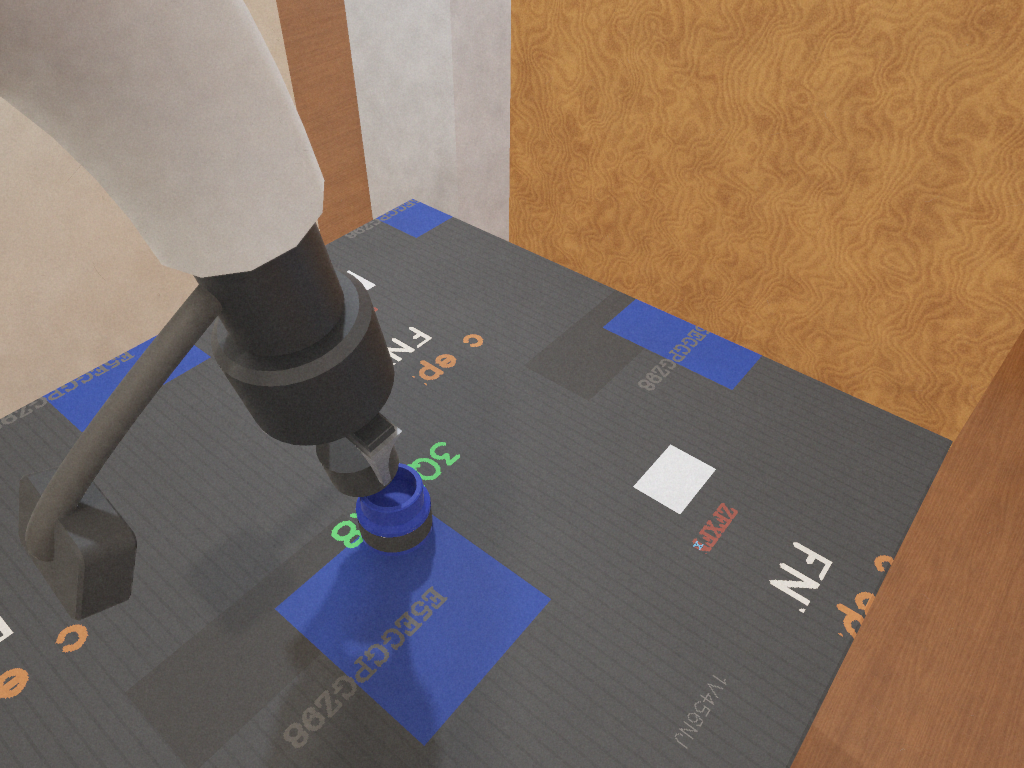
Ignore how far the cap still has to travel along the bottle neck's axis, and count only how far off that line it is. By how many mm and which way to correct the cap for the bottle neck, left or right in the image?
13.8 mm right
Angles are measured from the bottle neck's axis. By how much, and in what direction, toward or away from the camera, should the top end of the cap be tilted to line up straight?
8° away from the camera
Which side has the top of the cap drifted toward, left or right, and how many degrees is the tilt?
Left, 8°
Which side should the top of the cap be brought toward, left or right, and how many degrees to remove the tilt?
Right, 8°
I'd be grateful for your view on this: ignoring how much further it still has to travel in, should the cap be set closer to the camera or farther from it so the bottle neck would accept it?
closer
